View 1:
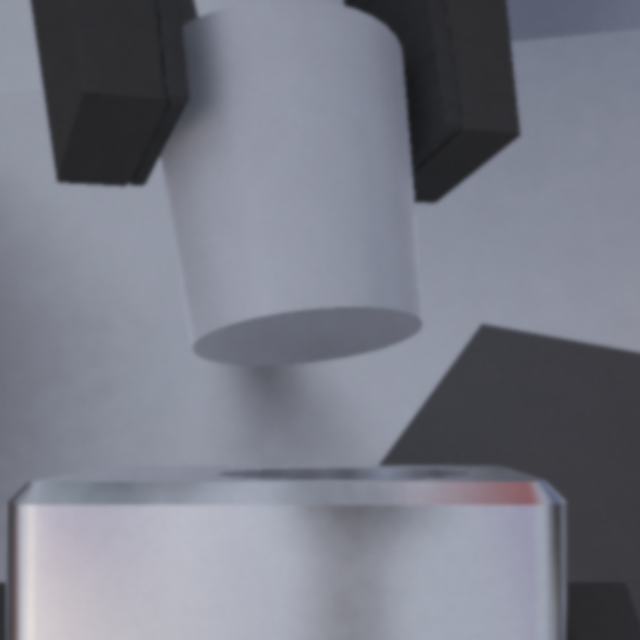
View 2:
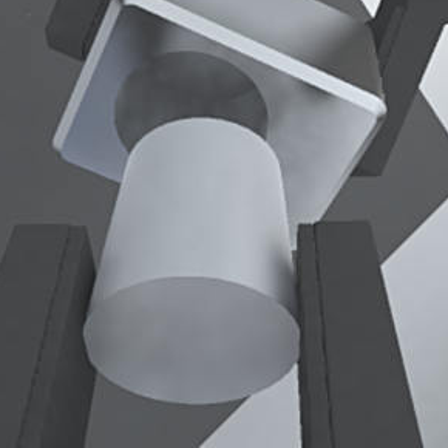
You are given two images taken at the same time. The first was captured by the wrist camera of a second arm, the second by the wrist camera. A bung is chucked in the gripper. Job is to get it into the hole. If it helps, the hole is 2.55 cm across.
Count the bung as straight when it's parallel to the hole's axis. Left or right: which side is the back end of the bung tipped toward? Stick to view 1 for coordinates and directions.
Left
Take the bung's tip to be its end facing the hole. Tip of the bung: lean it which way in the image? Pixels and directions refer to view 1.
Left
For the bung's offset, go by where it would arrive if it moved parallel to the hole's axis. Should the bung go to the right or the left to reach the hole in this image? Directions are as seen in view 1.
The right
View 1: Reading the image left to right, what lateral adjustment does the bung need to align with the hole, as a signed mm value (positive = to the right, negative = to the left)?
+3.9 mm
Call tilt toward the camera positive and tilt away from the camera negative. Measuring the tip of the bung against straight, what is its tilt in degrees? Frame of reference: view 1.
+7.8°
